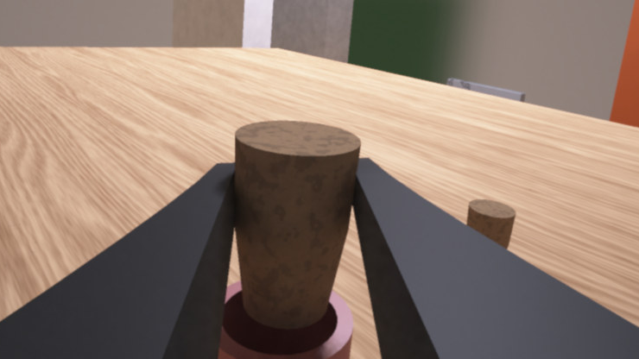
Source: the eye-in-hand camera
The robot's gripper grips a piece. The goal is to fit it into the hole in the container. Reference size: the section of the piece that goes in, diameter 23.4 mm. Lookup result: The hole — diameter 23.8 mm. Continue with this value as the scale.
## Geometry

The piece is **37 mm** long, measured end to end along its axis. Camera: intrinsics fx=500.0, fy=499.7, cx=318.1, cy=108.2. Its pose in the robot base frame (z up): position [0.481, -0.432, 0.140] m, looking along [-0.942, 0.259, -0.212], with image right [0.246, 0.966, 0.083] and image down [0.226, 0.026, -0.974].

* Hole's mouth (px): (279, 314)
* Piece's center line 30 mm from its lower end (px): (296, 168)
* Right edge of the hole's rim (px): (337, 318)
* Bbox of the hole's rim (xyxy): [220, 282, 337, 355]
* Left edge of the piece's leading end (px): (243, 299)
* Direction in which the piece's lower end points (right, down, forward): [-0.08, 0.97, 0.21]
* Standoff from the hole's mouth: 0.1 mm
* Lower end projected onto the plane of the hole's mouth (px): (285, 302)
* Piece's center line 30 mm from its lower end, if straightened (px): (296, 168)

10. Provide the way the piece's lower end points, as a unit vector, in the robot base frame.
[0.00, 0.00, -1.00]

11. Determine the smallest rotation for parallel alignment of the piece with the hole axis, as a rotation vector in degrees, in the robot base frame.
[0, 0, 0]

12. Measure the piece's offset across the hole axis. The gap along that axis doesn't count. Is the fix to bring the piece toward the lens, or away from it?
Toward the lens, 4.3 mm.

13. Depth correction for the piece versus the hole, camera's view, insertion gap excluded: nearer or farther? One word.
nearer

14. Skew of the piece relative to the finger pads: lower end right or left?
Left

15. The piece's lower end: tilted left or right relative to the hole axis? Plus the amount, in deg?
0.0 deg

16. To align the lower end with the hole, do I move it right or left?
Left

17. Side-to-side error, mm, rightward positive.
1.0 mm

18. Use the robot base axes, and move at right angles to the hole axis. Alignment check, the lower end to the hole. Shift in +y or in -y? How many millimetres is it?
-y, 1.9 mm
